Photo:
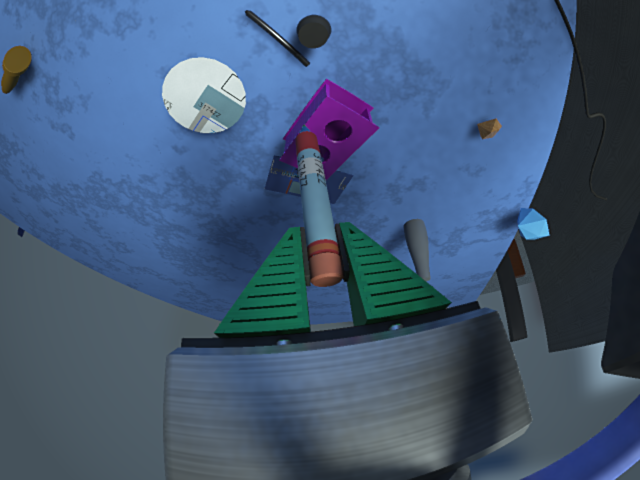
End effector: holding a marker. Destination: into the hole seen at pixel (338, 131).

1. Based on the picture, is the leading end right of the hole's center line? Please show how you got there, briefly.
Leading end at (304, 125), hole at (338, 131)
Gap along the axis ≈ 9.9 mm
Pushed straight in, it lands at (304, 117)
Its miss has a component of 33.3 px left
Scale that way ≈ 1.37 px/mm
Offset = 33.3 / 1.37 = 24.3 mm
So: No

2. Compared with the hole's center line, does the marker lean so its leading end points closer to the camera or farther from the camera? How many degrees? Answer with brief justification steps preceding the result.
Leading end at (304, 125)
50 mm back along its center line: (311, 175)
If it were straight, that would be at (300, 177)
The difference has a component of 1.2 px closer to the camera
At about 1.24 px/mm, that's 1.2 / 1.24 = 1.0 mm
Its tail end leans asin(1.0 / 50) = 1° that way, so its leading end points farther from the camera
So: 1 degree farther

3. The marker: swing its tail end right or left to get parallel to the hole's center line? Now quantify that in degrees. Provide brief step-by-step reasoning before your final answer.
Leading end at (304, 125)
50 mm back along its center line: (311, 175)
If it were straight, that would be at (300, 177)
The difference has a component of 11.6 px right
At about 1.81 px/mm, that's 11.6 / 1.81 = 6.4 mm
Its tail end leans asin(6.4 / 50) = 7° that way, so its leading end points left
So: 7 degrees left

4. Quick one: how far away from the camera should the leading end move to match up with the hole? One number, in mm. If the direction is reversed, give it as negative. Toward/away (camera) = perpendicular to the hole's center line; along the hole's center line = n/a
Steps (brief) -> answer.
Leading end at (304, 125), hole at (338, 131)
Gap along the axis ≈ 9.9 mm
Pushed straight in, it lands at (304, 117)
Its miss has a component of 13.9 px closer to the camera
Scale that way ≈ 1.09 px/mm
Offset = 13.9 / 1.09 = 12.8 mm
So: +12.8

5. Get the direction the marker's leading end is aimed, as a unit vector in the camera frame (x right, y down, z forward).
[-0.12, -0.86, 0.50]

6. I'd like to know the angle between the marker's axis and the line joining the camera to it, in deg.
34
